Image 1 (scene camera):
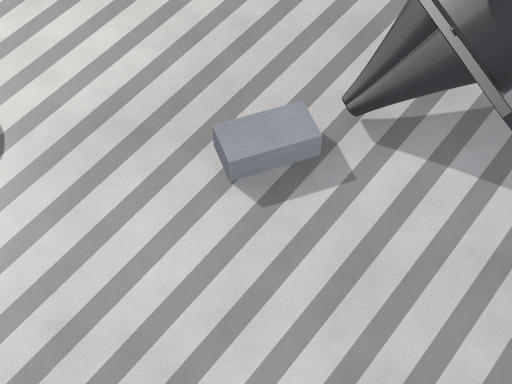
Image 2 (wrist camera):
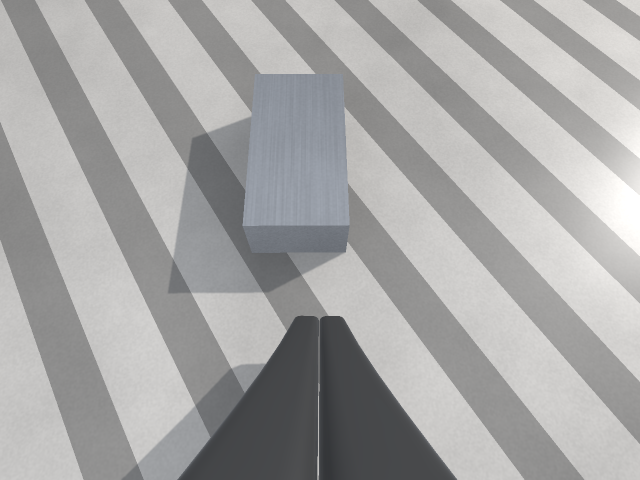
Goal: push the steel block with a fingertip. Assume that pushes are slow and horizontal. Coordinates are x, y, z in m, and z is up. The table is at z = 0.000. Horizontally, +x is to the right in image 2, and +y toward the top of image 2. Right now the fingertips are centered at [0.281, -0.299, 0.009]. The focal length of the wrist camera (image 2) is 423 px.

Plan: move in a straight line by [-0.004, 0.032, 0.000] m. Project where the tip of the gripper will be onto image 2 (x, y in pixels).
[304, 213]

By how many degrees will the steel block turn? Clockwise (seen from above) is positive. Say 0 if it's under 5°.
0
